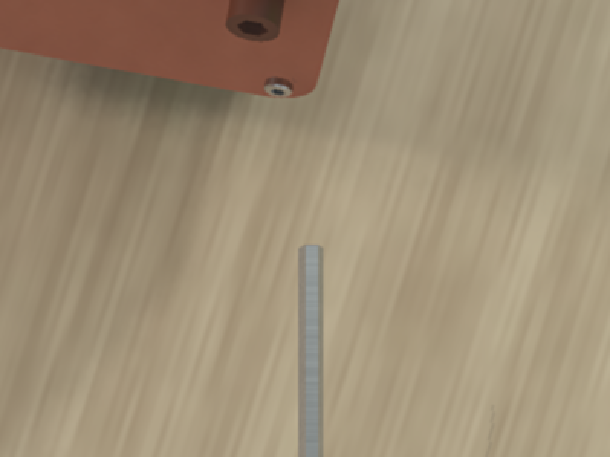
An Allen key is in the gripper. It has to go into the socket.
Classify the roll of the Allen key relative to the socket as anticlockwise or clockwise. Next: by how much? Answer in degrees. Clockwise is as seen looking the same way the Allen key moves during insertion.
Hard to tell from this view: somewhere between 5° clockwise and 24° anticlockwise. A closer look or another angle would help.
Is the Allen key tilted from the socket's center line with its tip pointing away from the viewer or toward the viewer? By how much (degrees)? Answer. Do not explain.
0°
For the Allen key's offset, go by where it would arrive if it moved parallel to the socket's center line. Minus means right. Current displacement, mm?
-12.1 mm
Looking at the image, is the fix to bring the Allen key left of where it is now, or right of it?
The fix is to bring it left.
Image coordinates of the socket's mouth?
(252, 28)
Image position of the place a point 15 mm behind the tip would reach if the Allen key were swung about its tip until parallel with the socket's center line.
(291, 360)
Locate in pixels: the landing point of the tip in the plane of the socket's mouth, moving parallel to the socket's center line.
(343, 62)
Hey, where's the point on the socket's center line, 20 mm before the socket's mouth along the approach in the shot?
(224, 185)
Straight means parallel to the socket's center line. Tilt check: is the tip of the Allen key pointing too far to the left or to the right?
left
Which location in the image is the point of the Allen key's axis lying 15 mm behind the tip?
(310, 362)
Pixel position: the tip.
(310, 246)
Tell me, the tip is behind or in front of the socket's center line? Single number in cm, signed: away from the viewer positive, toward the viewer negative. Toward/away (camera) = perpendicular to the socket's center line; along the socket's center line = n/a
0.50
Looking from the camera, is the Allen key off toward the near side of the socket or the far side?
Far side
